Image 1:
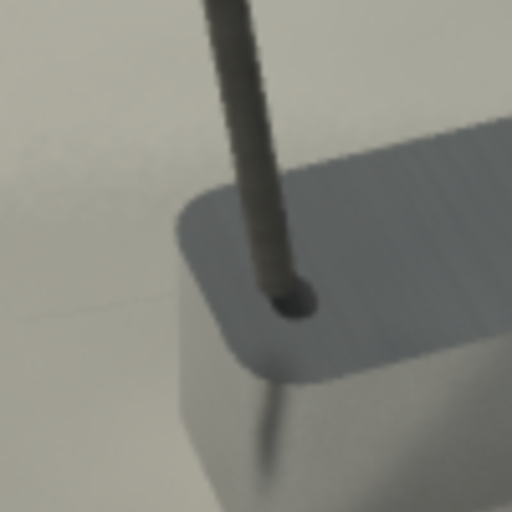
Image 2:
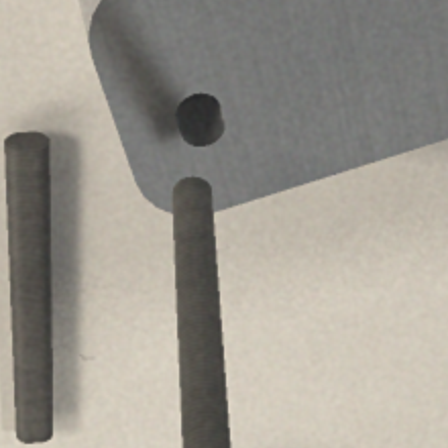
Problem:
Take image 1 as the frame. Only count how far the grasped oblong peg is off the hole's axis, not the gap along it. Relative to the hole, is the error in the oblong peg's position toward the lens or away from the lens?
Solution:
Toward the lens
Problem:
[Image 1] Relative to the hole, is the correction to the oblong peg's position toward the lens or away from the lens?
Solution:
Away from the lens
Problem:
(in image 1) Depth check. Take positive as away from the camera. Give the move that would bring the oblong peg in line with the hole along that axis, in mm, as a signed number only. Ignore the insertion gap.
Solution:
+5.4
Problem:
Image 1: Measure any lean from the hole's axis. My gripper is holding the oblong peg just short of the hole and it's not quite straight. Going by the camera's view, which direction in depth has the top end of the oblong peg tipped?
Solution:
Toward the camera
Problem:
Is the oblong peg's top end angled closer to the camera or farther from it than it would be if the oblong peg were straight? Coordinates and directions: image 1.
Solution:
It's angled closer to the camera.
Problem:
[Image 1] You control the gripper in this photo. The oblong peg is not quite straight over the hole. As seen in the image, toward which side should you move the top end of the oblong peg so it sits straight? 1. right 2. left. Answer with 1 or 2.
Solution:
1
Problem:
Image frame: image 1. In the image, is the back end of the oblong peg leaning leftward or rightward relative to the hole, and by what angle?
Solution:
Leftward, 7°
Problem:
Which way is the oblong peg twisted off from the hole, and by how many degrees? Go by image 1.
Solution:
Clockwise, 15°
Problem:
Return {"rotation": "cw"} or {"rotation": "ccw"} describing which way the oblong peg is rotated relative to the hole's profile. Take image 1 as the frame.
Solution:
{"rotation": "cw"}
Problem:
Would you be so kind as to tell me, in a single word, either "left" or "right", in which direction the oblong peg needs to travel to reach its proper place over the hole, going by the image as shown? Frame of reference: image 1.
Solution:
right
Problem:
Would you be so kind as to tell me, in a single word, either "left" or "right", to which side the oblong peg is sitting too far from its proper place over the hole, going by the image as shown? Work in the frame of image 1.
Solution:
left
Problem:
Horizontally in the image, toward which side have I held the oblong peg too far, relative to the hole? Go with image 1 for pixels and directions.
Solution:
The left.
